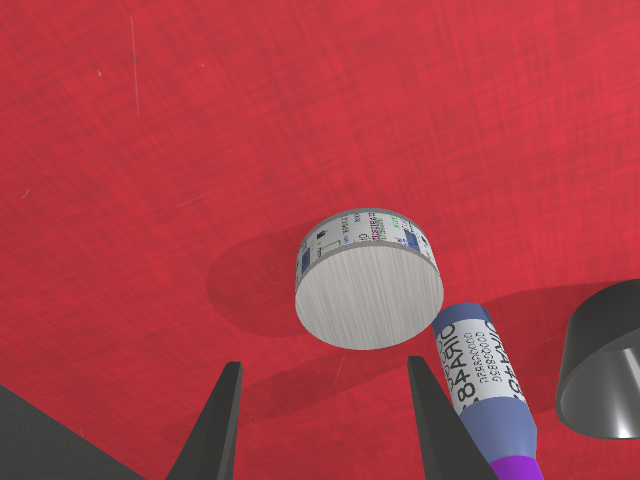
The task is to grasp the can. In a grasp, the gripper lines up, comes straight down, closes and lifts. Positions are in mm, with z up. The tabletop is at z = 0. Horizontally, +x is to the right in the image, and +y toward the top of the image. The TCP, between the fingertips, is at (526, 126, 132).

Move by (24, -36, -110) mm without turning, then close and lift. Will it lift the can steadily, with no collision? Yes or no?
No

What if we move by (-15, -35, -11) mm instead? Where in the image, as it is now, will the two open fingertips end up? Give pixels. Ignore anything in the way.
(213, 399) and (348, 395)

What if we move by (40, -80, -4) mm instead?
(360, 474) and (478, 470)

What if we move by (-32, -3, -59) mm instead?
(178, 248) and (300, 244)

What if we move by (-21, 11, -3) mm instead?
(163, 333) and (335, 328)
